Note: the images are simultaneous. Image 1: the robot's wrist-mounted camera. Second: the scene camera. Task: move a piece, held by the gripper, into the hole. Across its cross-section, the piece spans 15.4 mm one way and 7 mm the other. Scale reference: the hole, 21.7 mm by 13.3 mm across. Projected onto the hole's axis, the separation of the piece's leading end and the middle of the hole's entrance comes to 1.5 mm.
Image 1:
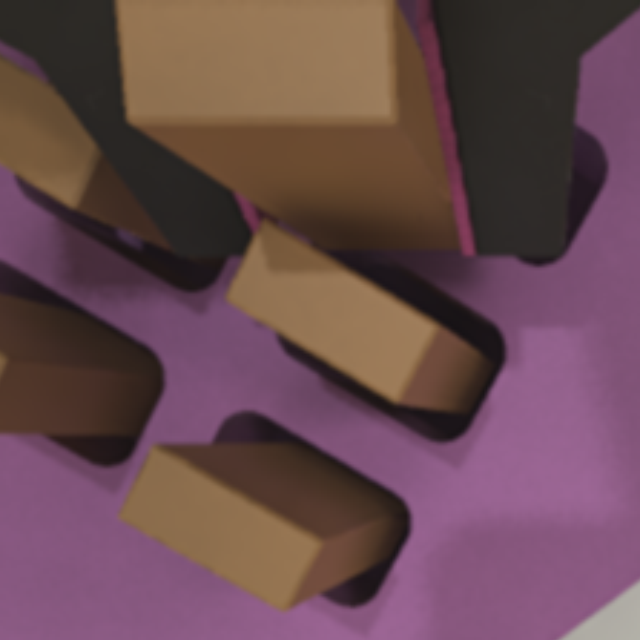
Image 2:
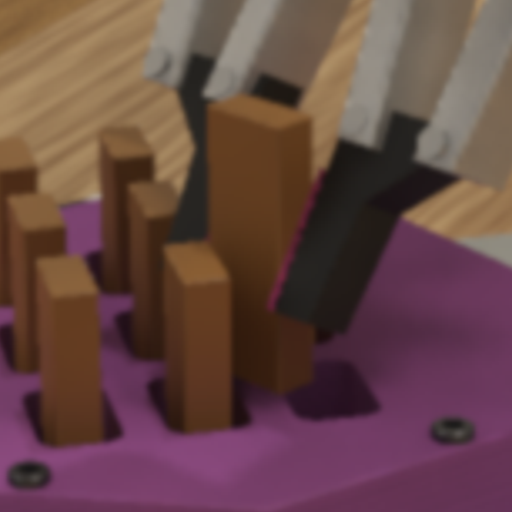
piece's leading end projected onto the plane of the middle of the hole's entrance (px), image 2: (261, 384)
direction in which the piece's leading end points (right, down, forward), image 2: [0.09, 0.89, 0.44]
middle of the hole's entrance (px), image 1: (488, 155)
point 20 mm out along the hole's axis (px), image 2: (325, 268)
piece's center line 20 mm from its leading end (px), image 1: (352, 158)
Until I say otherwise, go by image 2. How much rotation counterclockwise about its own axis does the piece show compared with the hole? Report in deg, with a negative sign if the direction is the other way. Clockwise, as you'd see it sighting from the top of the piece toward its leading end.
+31
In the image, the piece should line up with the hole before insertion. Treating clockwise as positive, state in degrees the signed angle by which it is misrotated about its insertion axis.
-31°
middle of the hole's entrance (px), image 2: (324, 389)
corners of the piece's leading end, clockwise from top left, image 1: (317, 171), (480, 171), (482, 250), (322, 250)
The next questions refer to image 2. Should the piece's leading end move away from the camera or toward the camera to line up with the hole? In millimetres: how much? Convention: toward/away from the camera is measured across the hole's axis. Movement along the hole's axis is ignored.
2.2 mm toward
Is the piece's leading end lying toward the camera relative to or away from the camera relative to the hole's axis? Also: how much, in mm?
2.2 mm away
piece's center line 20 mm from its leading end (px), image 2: (260, 255)
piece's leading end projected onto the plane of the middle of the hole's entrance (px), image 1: (403, 214)
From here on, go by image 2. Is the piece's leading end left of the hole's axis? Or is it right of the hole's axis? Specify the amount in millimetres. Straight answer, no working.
9.6 mm left
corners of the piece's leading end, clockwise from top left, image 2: (210, 367), (243, 354), (313, 383), (280, 396)
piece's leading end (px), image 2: (261, 375)
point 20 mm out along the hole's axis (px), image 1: (459, 88)
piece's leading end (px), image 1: (400, 211)
